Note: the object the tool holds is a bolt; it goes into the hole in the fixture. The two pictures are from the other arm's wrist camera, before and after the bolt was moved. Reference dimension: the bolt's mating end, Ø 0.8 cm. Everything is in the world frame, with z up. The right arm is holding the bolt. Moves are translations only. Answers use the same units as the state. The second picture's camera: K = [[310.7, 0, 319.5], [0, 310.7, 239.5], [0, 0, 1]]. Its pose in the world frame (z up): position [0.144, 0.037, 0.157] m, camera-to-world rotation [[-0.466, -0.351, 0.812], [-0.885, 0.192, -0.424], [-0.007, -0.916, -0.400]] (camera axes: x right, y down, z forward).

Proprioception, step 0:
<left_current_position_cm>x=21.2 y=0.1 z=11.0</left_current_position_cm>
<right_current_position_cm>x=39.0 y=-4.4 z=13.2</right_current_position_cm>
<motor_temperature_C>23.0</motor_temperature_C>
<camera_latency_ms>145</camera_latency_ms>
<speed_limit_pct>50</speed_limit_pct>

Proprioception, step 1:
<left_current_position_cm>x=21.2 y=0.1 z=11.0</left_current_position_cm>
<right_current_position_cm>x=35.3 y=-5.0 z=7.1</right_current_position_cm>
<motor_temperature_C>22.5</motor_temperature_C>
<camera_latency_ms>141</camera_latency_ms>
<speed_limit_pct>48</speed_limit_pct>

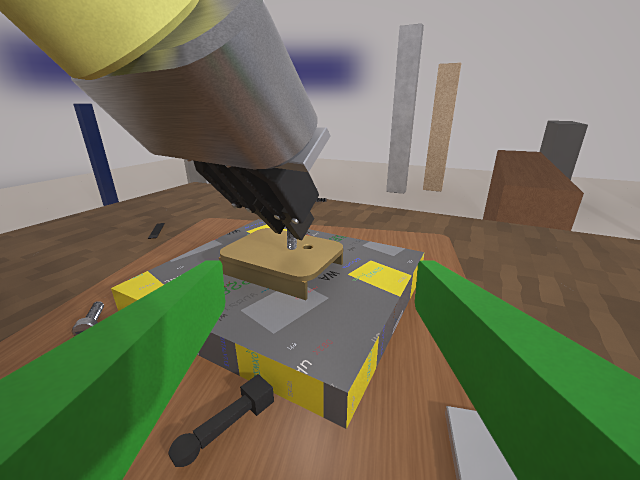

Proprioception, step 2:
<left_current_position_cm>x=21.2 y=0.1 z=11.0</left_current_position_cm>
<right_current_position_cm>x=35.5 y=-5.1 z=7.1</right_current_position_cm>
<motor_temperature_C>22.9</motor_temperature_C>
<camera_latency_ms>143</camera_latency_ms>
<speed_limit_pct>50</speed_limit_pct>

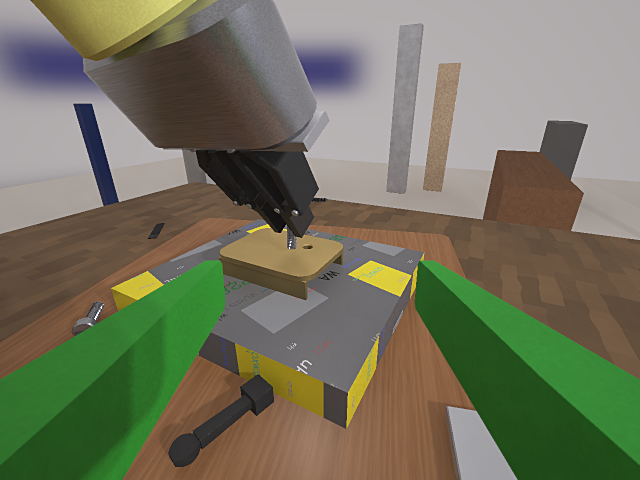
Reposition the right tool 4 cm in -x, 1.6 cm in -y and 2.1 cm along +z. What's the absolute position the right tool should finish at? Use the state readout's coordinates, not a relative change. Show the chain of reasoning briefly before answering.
Now at x=35.5 y=-5.1 z=7.1
Move by x=-4.0 y=-1.6 z=2.1
x: 35.5 - 4.0 = 31.5
y: -5.1 - 1.6 = -6.7
z: 7.1 + 2.1 = 9.2
=> x=31.5 y=-6.7 z=9.2

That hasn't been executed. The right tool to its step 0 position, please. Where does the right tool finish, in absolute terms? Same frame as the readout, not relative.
x=39.0 y=-4.4 z=13.2
